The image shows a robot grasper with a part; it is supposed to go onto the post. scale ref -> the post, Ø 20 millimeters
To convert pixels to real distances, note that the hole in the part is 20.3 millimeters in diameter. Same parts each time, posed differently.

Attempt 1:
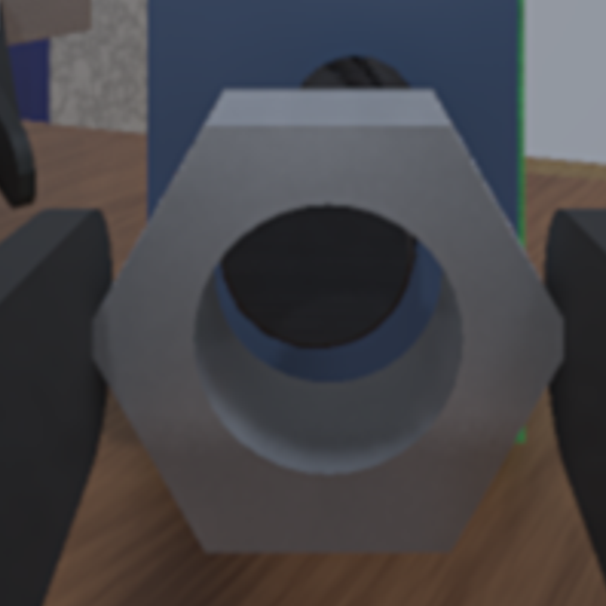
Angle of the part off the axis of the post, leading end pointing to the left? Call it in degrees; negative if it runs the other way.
+4
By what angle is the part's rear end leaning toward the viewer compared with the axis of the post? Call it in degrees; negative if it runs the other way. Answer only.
+1
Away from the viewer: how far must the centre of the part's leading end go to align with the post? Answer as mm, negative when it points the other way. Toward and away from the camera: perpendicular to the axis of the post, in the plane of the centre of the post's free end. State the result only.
+2
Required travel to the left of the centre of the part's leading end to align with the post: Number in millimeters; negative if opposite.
+2
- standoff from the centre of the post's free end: 10 mm

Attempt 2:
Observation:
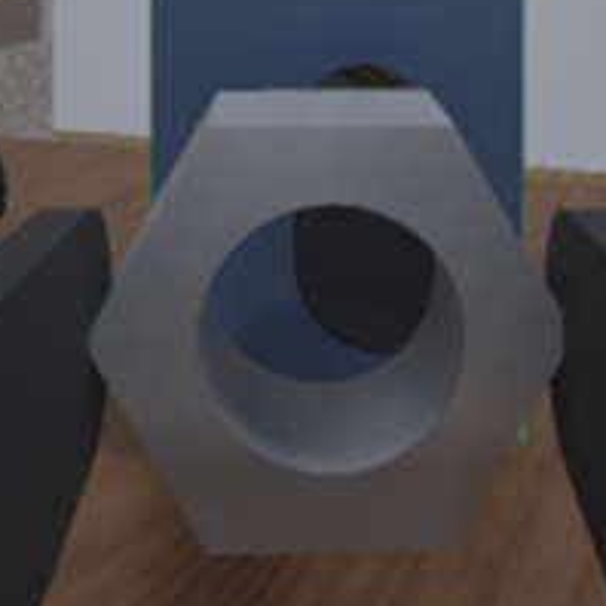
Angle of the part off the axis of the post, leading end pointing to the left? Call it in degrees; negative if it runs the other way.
+2
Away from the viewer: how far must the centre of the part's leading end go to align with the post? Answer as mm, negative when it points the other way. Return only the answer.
+3
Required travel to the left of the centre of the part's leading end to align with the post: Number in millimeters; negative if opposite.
-7
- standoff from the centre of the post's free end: 11 mm

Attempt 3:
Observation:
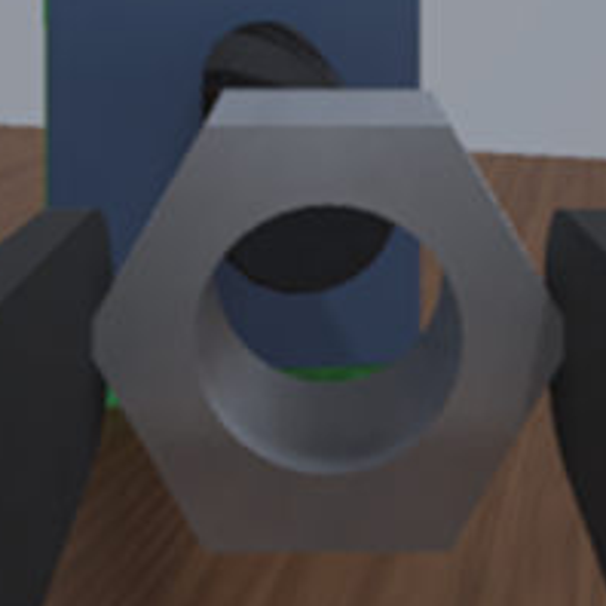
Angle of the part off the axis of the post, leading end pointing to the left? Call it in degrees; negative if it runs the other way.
-6
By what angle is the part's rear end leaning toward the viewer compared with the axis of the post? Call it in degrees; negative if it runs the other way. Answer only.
+3
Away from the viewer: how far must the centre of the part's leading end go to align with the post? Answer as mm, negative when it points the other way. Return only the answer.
-3
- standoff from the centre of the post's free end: 12 mm

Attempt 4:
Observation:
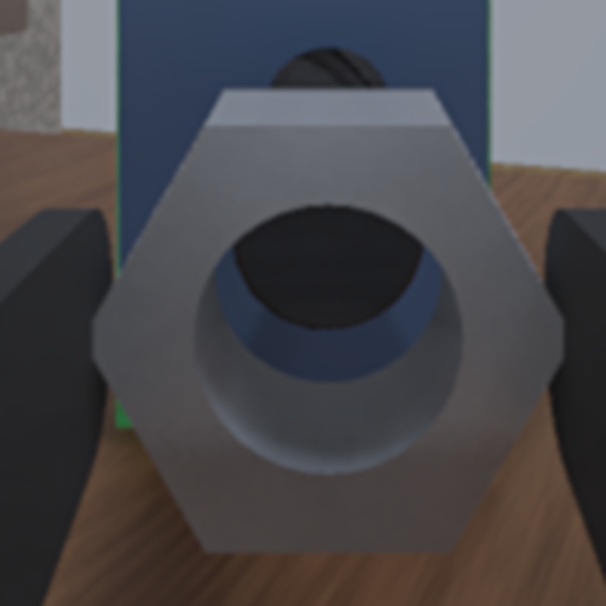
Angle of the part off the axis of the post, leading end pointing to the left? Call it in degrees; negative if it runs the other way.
0
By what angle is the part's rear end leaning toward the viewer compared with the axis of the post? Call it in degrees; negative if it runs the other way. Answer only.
0
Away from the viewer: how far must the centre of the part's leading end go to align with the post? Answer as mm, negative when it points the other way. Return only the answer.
0
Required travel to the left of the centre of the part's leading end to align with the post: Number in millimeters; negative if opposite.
0
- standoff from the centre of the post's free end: 11 mm

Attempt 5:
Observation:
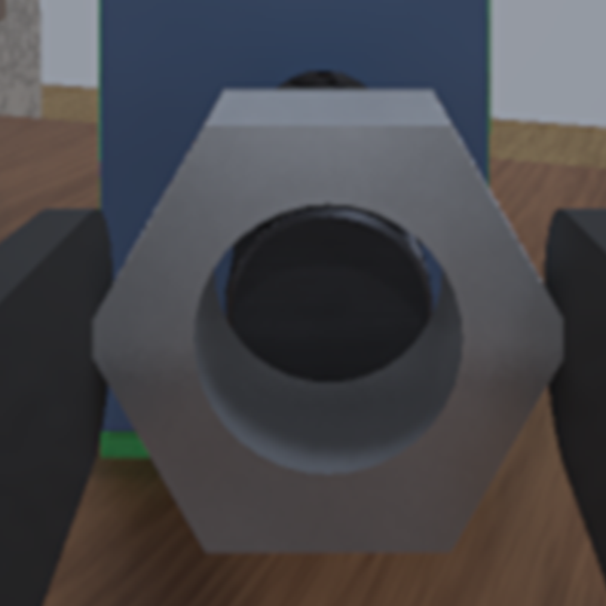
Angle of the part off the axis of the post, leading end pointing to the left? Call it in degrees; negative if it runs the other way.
-1
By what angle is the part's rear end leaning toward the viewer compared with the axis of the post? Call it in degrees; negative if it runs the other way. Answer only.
+2
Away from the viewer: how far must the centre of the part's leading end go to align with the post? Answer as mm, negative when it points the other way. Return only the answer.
+5
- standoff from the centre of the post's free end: 3 mm

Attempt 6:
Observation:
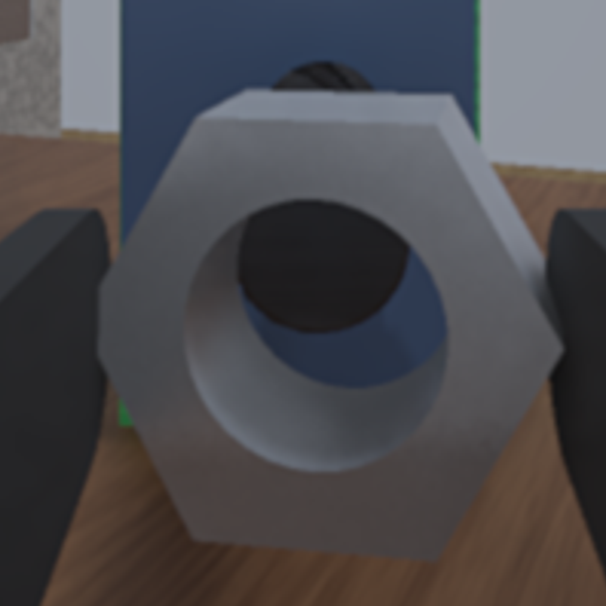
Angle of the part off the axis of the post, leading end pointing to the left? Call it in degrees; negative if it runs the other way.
-10
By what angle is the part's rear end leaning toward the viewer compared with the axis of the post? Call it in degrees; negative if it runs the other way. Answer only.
+2
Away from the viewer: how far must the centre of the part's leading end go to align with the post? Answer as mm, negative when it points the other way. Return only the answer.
+3
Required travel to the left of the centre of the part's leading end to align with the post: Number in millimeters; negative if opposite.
+3
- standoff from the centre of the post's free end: 19 mm

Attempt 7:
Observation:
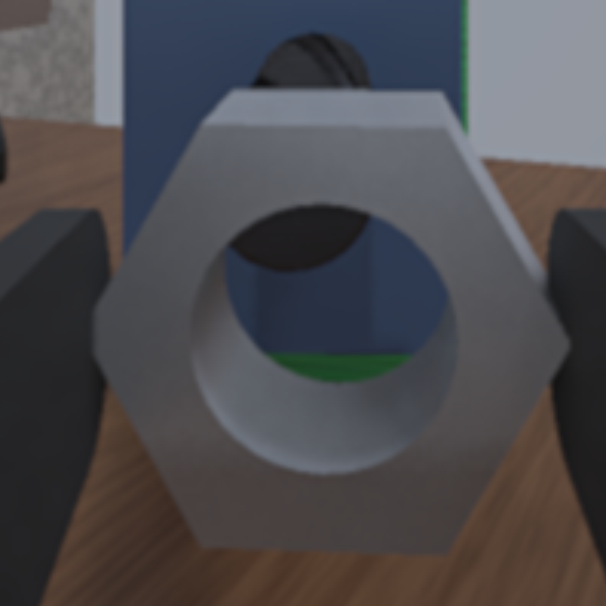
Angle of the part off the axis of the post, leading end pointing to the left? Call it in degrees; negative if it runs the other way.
-2
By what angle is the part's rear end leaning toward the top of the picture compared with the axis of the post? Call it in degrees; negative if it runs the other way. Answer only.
0
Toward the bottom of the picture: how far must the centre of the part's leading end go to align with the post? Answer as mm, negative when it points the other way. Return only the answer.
0
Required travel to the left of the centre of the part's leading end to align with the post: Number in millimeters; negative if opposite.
+6
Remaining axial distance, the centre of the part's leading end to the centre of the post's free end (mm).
Unclear from nearly end-on: roughly 15 to 30 mm. A side view would settle it.

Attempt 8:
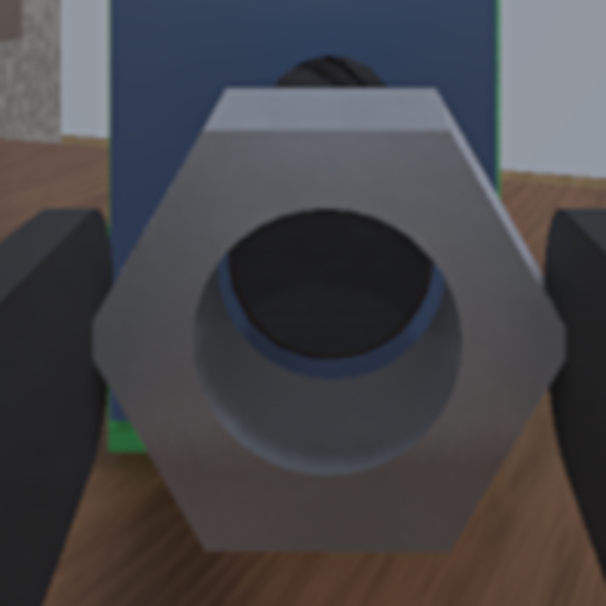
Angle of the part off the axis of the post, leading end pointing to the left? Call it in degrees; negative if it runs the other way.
-1
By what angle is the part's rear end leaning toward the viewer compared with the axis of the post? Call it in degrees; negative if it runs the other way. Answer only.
-2
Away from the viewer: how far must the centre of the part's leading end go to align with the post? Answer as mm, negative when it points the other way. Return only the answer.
0
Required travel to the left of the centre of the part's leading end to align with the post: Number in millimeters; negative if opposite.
0
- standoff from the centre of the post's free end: 3 mm
